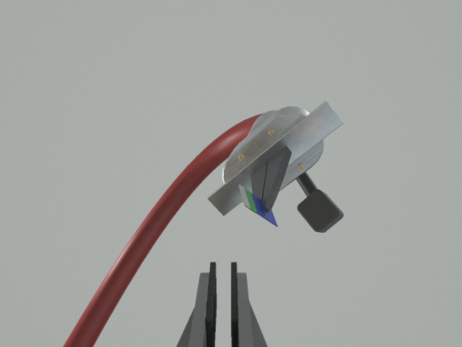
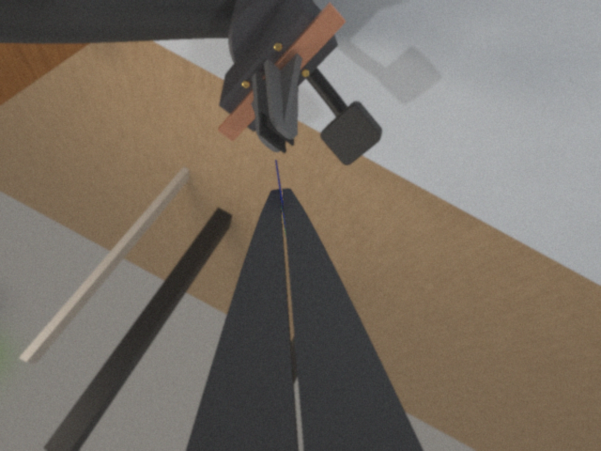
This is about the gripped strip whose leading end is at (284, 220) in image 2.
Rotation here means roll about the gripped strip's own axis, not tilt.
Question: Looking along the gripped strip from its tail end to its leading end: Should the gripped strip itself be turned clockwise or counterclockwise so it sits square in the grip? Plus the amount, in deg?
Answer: clockwise, 3°
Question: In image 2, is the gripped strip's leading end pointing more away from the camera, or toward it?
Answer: away
